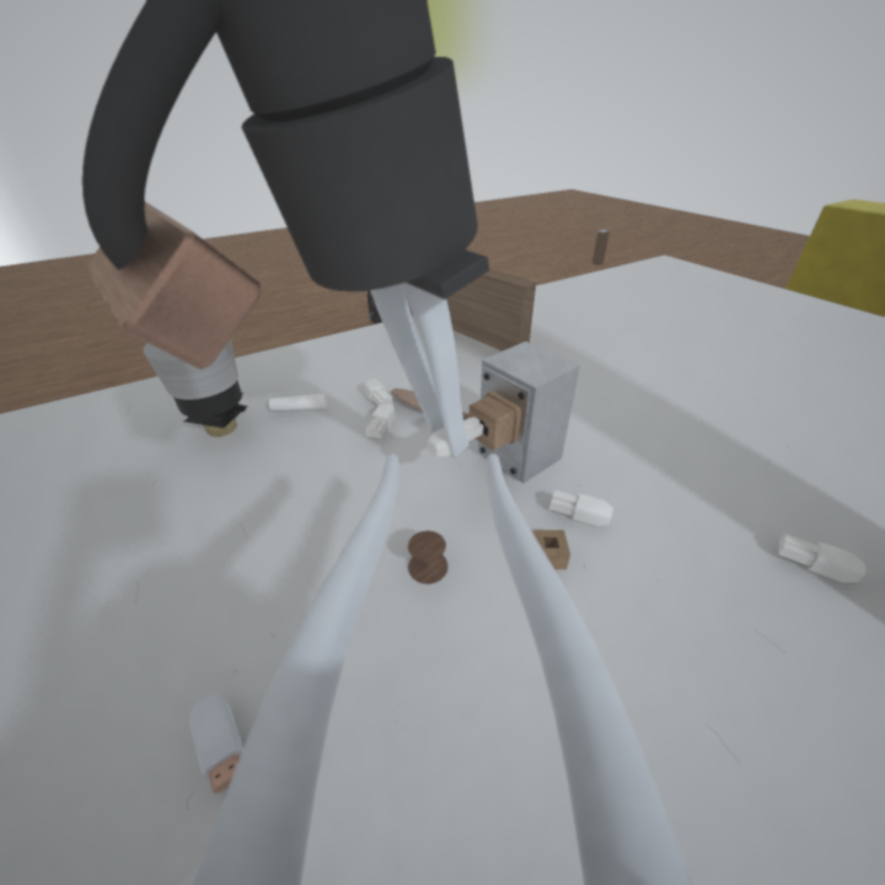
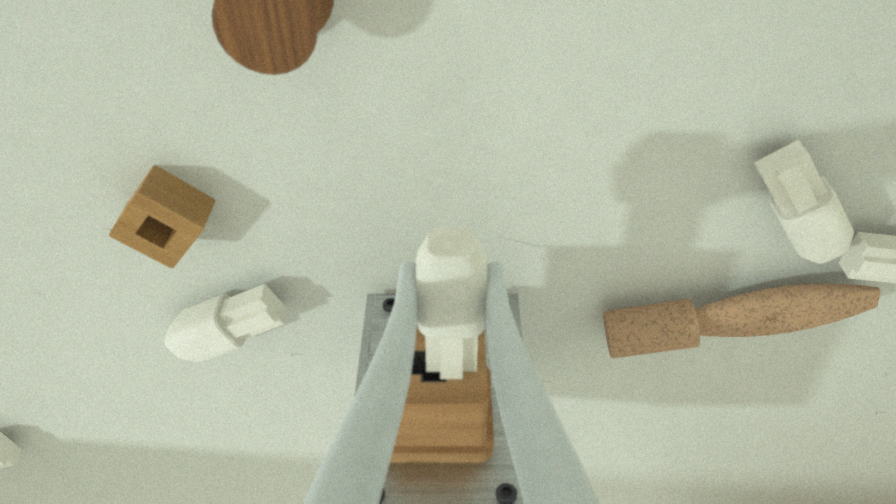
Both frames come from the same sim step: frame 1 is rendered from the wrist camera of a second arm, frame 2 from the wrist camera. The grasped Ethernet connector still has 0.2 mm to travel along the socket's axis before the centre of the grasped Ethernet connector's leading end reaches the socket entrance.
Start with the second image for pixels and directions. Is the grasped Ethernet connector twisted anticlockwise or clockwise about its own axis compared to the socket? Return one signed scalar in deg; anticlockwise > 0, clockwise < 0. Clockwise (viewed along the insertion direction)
-0.1

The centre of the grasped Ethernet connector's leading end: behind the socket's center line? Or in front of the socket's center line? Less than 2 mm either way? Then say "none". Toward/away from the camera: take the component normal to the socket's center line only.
none

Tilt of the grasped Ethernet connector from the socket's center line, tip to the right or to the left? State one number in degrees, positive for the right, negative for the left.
0.0

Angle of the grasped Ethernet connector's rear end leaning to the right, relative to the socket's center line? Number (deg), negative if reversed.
0.0
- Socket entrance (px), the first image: (481, 428)
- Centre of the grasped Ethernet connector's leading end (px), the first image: (476, 425)
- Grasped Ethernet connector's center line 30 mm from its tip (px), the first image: (440, 444)
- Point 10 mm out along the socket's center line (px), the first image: (469, 434)
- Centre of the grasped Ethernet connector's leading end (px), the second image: (451, 361)
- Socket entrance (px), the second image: (433, 362)
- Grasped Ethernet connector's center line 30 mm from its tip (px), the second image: (451, 265)
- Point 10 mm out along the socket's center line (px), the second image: (433, 333)
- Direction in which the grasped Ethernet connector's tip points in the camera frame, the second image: [0.00, 0.77, 0.64]
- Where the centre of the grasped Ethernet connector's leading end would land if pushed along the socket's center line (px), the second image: (451, 361)
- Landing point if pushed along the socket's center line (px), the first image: (476, 425)
